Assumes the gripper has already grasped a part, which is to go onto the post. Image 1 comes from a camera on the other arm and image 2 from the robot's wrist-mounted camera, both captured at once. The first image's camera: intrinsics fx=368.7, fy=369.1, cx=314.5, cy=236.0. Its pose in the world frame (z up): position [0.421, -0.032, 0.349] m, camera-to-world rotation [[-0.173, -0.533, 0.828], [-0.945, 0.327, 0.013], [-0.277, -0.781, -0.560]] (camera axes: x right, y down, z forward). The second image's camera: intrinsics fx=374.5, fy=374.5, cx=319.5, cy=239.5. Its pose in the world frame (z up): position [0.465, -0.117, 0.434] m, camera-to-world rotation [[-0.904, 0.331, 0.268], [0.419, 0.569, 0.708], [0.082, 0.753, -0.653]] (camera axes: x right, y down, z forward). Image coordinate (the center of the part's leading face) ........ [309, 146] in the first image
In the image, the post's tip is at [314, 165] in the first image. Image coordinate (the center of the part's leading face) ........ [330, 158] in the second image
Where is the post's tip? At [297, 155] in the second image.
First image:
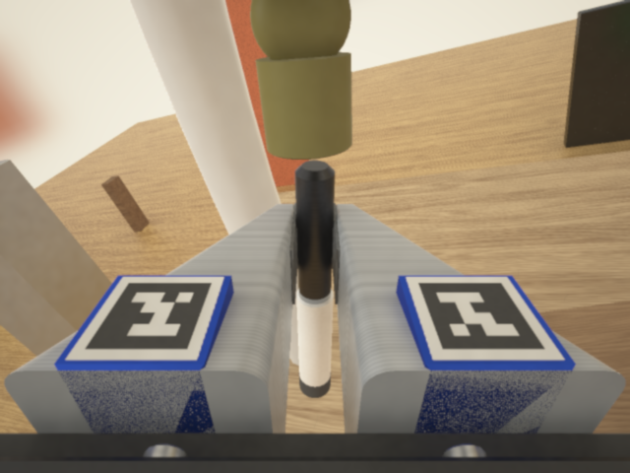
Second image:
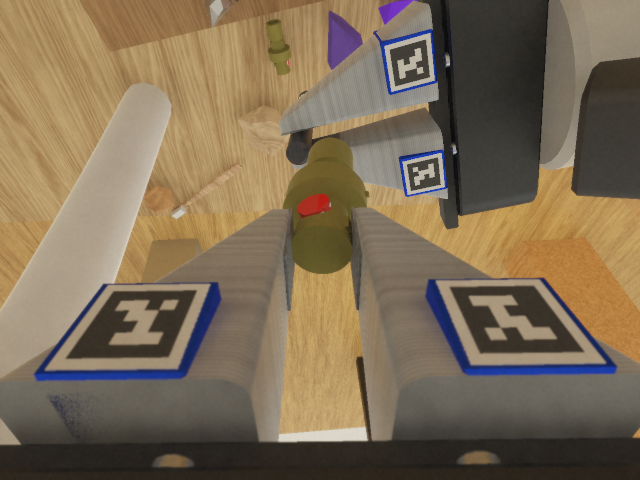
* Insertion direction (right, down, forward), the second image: [0.02, -0.56, 0.83]

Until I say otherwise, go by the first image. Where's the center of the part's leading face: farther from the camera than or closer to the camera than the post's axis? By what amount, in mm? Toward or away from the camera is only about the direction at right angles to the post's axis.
13 mm closer
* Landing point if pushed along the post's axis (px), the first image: [310, 190]
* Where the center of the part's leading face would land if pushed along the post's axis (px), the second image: [330, 149]
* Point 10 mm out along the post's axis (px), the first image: [314, 122]

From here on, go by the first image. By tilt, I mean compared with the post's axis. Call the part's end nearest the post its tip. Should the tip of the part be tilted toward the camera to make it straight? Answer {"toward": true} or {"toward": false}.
{"toward": false}
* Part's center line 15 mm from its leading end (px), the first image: [303, 59]
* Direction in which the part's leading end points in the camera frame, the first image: [0.06, 0.86, 0.50]

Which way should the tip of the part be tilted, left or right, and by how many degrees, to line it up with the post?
Left, 4 degrees

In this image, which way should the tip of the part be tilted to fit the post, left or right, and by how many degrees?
Left, 4 degrees
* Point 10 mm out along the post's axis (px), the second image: [296, 165]

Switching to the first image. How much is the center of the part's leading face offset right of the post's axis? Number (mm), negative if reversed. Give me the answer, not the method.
-1

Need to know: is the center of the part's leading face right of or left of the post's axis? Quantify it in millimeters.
1 mm left

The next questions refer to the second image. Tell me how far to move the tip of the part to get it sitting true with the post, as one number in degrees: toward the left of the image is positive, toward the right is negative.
3°

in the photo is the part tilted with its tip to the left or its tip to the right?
right
